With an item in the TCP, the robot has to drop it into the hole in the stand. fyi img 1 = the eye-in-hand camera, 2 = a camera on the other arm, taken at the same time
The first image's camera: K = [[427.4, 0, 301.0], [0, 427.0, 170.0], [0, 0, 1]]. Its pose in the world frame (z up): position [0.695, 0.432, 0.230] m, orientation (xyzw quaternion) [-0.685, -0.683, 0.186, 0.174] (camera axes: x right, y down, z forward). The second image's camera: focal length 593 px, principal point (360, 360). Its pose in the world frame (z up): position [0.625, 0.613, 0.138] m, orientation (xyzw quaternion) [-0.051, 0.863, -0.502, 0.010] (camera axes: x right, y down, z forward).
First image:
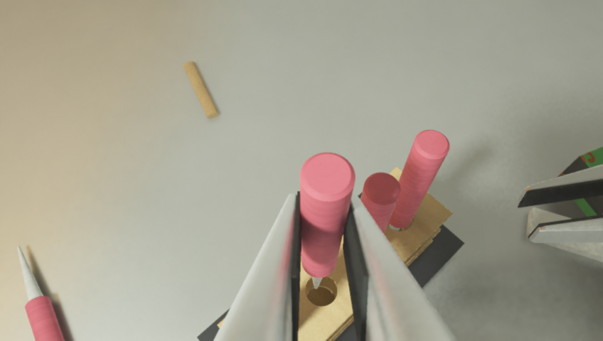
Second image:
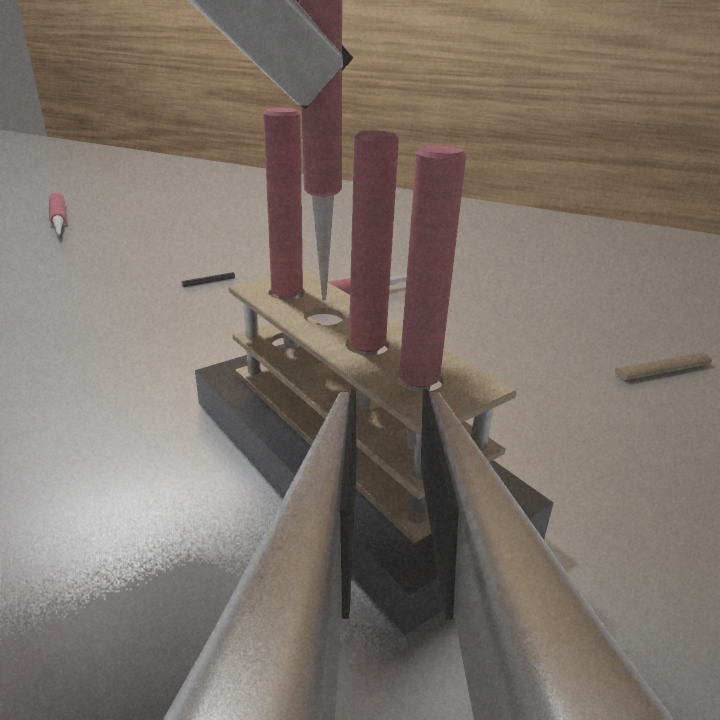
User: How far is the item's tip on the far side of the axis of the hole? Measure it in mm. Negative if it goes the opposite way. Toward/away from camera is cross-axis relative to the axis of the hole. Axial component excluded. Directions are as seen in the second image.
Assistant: 2.3

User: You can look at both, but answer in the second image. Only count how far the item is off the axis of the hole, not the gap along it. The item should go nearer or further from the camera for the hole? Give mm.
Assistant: Nearer, 2.3 mm.

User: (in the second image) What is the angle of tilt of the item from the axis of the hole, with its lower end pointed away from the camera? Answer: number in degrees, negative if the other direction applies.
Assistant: 0.5

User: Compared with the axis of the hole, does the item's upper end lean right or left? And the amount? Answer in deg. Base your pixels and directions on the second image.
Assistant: left, 0.9°

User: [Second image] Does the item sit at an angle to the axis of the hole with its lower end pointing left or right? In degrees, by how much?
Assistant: right, 0.9°

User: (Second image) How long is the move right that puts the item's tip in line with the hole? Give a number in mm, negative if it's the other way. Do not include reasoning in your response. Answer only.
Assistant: -0.1
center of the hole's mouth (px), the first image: (321, 289)
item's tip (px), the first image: (316, 287)
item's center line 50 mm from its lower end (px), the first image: (320, 246)
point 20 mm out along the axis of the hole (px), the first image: (322, 276)
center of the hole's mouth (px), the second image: (323, 316)
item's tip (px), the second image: (324, 299)
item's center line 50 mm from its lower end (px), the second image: (322, 140)
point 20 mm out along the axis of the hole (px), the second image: (324, 258)
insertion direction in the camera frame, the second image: [-0.03, 0.87, 0.50]
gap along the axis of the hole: 5.0 mm
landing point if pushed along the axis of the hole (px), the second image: (324, 313)
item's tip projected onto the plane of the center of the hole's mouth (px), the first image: (315, 290)
